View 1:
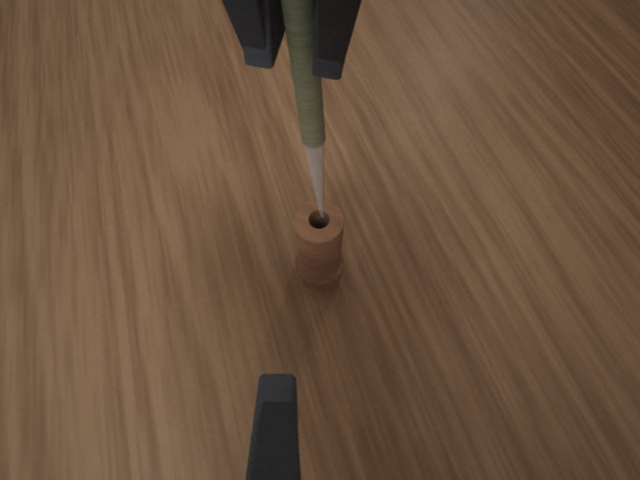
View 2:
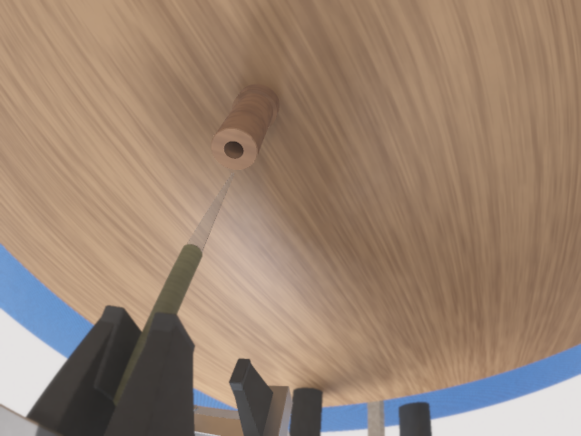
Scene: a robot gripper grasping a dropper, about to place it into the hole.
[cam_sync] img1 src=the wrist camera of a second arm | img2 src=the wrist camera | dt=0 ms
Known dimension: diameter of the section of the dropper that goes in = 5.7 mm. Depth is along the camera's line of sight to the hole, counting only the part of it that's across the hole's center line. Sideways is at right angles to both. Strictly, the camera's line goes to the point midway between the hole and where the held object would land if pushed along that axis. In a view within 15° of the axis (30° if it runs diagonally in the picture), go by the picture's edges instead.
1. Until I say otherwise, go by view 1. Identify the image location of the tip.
(322, 216)

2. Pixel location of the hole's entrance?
(319, 219)

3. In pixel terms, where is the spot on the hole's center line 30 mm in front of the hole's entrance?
(318, 176)

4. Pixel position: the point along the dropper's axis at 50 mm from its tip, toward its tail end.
(311, 121)

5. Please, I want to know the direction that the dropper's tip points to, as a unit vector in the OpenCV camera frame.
[0.07, 0.46, 0.88]

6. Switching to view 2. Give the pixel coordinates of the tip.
(233, 173)

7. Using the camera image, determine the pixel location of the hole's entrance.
(233, 150)

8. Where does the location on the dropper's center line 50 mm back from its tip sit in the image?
(184, 269)

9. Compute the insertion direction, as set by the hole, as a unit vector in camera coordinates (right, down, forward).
[0.07, -0.65, 0.75]

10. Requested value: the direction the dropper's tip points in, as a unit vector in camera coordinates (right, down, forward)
[0.13, -0.65, 0.75]

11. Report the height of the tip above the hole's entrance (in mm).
11 mm

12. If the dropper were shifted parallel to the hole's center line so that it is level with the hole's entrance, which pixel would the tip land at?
(239, 159)

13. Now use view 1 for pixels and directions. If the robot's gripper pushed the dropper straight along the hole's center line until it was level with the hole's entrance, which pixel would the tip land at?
(322, 230)

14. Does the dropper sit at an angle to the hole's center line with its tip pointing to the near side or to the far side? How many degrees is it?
near side, 0.5°

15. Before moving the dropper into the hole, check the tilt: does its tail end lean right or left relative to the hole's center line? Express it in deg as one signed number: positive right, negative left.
-3.5

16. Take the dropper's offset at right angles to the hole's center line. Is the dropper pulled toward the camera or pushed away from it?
pulled

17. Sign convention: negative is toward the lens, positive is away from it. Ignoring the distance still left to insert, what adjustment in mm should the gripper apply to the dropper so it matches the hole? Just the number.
5
